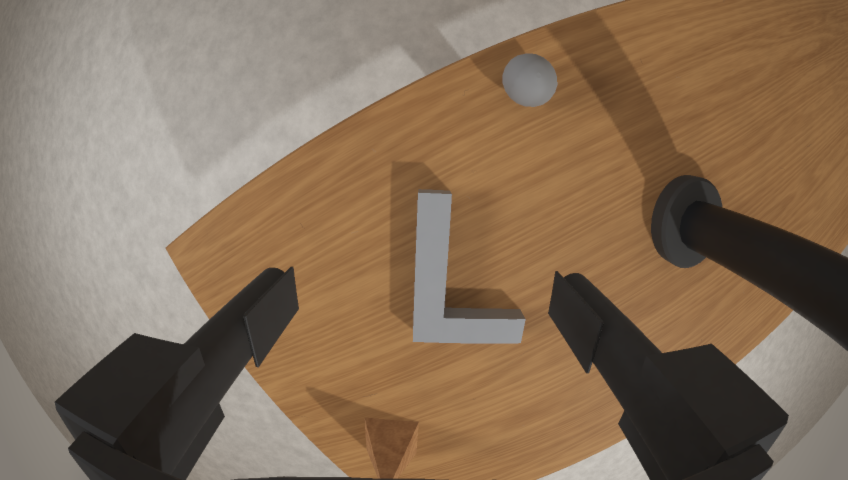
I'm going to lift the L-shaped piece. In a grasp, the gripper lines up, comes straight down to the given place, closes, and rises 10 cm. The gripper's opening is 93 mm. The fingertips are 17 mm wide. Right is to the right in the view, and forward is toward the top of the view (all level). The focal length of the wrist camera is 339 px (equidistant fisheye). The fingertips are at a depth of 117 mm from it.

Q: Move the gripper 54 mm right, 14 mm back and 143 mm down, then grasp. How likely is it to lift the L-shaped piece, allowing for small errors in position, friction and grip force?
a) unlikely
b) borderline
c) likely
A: a
